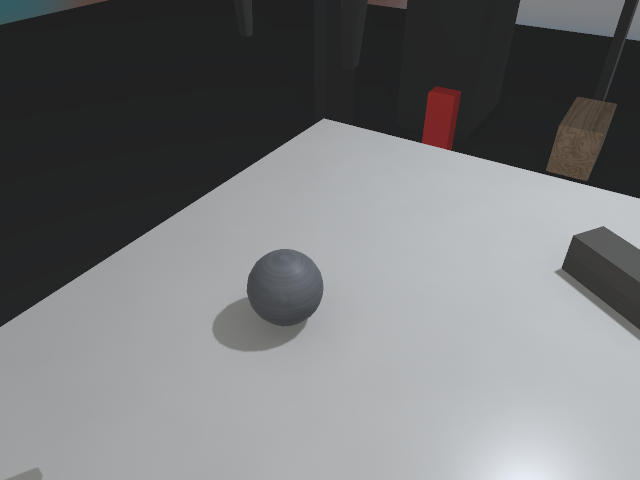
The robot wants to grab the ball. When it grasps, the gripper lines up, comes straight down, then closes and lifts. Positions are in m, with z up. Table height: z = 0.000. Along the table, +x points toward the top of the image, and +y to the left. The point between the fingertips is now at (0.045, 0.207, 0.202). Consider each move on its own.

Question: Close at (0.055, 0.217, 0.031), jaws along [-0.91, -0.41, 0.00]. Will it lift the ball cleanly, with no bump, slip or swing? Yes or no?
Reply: Yes

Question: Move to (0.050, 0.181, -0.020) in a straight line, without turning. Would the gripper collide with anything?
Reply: Yes.

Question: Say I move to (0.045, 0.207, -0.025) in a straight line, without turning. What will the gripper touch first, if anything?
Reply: The ball
